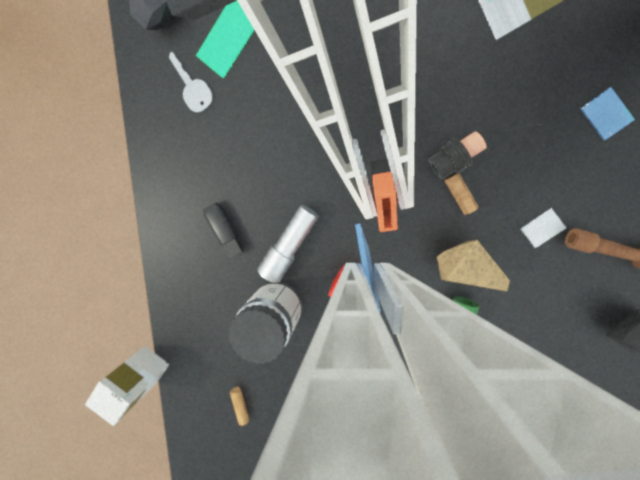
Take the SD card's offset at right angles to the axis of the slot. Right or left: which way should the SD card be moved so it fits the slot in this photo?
right

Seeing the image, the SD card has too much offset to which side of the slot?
The left

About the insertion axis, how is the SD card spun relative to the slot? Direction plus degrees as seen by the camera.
CCW 4°

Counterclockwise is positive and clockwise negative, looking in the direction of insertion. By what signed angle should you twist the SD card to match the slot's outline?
-4°

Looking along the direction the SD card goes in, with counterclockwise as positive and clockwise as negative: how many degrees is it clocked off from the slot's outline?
4°

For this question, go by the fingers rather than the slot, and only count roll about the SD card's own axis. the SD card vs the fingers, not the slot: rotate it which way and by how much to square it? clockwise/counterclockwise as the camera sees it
clockwise, 17°

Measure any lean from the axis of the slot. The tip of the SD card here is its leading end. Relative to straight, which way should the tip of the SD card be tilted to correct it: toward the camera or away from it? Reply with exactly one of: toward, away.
away

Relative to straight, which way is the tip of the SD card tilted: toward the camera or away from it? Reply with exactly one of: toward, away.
toward

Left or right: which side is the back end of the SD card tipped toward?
Right

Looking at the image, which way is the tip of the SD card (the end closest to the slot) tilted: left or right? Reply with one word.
left

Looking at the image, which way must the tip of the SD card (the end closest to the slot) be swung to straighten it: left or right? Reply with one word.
right

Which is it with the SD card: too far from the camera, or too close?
Too close to the camera, 12.2 mm.

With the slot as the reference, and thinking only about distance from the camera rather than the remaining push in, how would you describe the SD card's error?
Closer to the camera than the target

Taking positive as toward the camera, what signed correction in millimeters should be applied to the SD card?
-12.2 mm
